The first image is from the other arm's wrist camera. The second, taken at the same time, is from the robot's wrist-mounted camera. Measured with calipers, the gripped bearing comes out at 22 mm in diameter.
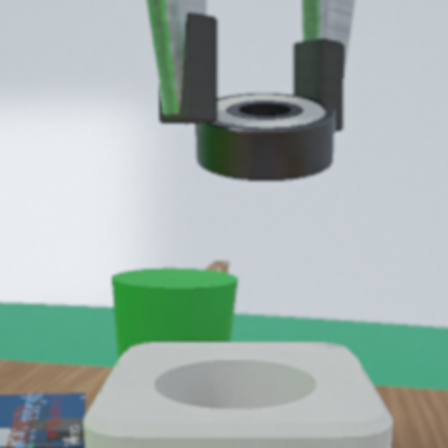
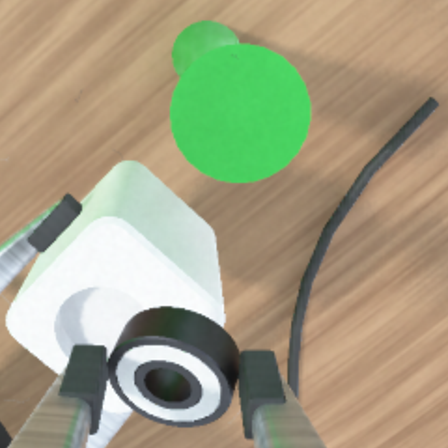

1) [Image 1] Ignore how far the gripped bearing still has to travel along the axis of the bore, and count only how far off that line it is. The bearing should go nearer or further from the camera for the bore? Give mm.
Nearer, 21 mm.
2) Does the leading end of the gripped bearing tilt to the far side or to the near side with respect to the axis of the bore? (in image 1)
far side
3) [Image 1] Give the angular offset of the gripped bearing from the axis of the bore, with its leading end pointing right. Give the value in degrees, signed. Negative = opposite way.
0
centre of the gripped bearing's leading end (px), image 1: (264,156)
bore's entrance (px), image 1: (235,381)
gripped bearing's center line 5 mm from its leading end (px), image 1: (264,127)
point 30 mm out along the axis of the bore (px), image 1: (235,160)
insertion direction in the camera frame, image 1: [0.00, 0.96, 0.28]
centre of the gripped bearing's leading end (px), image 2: (180,354)
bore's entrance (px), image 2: (103,331)
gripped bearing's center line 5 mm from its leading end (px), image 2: (172,373)
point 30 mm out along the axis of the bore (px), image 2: (85,404)
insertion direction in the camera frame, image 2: [0.00, -0.24, 0.97]
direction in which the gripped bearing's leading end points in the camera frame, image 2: [0.25, -0.46, 0.85]
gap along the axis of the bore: 31 mm
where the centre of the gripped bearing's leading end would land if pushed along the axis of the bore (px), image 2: (181,284)
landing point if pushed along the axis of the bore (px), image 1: (263,343)
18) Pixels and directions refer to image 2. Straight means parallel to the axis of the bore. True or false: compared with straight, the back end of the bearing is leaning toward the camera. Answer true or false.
false
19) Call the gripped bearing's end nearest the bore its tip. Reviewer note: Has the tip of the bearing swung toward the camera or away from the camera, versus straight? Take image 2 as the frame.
The tip has swung 17° toward the camera.
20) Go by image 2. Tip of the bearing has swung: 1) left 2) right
2
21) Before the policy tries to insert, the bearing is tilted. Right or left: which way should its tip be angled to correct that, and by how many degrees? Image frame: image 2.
Left, 12 degrees
